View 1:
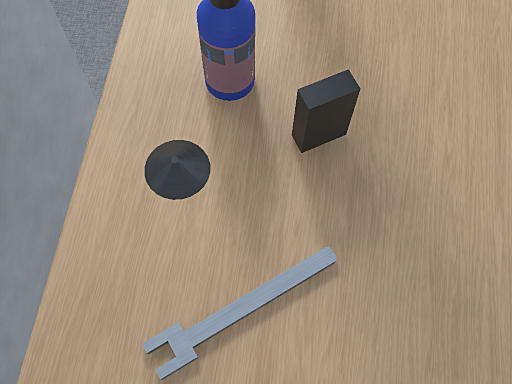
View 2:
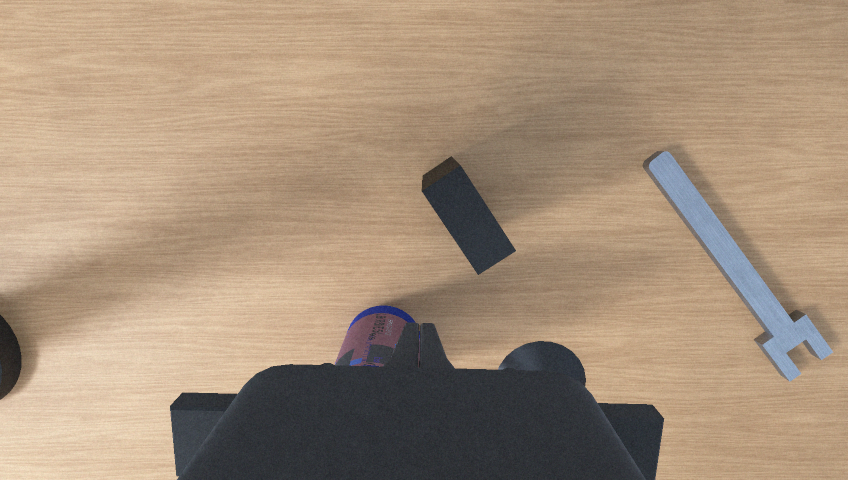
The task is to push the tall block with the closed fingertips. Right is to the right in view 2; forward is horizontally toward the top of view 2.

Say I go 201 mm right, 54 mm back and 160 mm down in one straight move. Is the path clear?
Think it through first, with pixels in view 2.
Path of the gripper's tip: [419, 331] to [734, 311]
Height above the table: 187 mm to 26 mm
Nothing is in the way.
Answer: Yes
